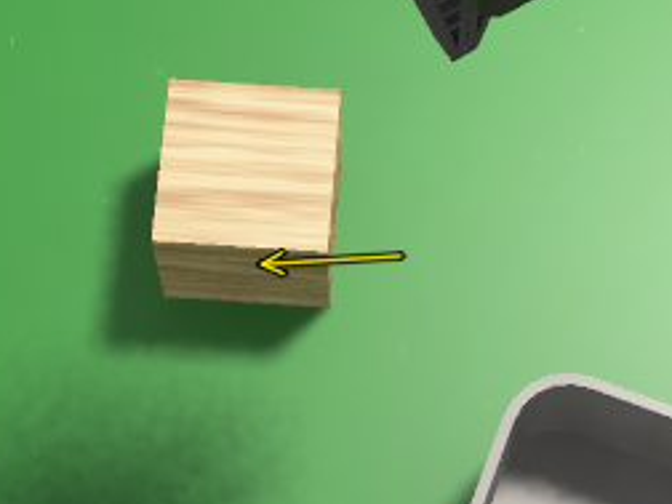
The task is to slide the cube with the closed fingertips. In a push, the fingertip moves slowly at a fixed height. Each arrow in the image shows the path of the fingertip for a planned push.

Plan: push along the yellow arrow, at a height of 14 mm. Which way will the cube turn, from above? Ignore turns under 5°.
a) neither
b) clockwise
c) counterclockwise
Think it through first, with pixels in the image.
The push goes from (400, 256) to (262, 264).
In the image, it goes mostly left.
The center of mass is at (251, 195). Projected to the push's height, it's at (253, 211).
The push's line passes below the center of mass.
Pushing left, below the center of mass, turns it clockwise.
Answer: b
